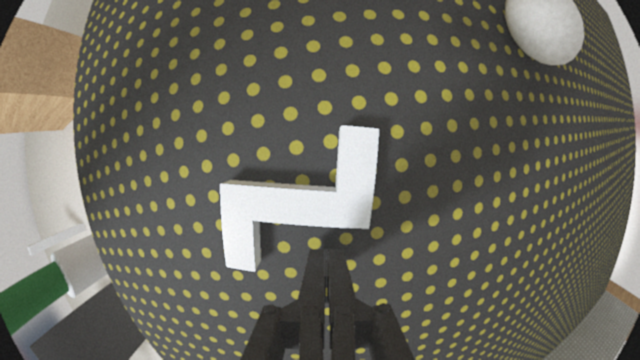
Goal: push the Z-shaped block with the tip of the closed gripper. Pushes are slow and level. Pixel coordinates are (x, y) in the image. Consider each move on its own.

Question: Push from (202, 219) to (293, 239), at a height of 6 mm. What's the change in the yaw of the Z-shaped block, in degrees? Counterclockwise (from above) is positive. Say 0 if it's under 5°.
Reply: 23

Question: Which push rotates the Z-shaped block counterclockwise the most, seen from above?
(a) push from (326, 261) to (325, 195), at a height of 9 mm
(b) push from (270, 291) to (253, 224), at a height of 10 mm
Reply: (a)

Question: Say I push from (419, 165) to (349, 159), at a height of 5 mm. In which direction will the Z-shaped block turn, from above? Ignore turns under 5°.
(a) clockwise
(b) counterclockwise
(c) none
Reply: b
